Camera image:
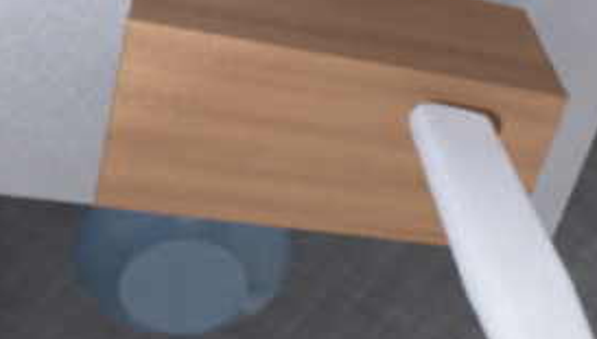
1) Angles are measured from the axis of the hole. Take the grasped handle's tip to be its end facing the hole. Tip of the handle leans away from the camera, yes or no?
Yes
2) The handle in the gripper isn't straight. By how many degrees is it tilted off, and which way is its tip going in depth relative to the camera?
7°, tip away from the camera
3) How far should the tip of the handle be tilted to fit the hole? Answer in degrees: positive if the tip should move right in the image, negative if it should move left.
+3°
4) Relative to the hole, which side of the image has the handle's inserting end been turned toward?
Left
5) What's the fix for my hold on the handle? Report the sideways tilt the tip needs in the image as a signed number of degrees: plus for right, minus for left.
3°
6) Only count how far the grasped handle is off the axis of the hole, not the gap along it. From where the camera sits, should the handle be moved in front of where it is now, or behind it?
behind
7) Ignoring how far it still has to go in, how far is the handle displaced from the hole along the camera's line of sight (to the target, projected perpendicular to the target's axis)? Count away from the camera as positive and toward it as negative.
-6.5 mm
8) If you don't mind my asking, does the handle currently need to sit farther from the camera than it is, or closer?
farther
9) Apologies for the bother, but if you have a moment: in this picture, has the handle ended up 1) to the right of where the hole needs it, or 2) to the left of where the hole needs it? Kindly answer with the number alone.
2
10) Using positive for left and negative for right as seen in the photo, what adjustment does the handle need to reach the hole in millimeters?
-1.4 mm
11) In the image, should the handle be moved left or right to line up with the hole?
Right
